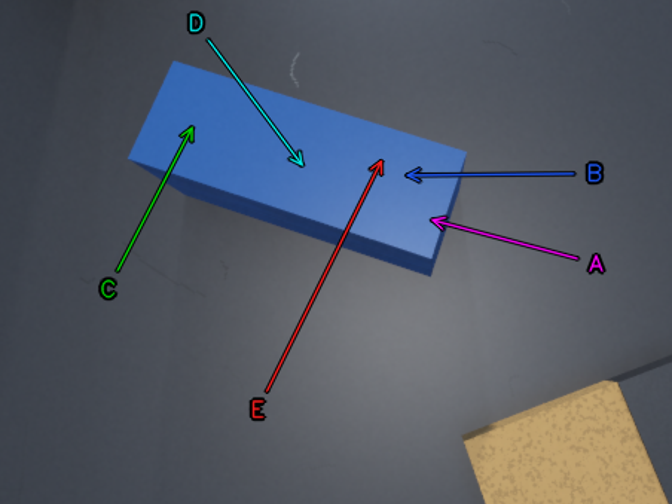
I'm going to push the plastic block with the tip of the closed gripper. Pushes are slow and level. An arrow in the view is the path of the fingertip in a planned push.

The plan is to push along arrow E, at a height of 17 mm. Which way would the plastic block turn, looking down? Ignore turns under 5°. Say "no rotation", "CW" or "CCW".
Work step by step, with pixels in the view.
The push goes from [266, 391] to [381, 161].
In the view, it goes mostly up.
The center of mass is at [310, 175].
The push's line passes right of the center of mass.
Pushing up, right of the center of mass, turns it counterclockwise.
Answer: CCW
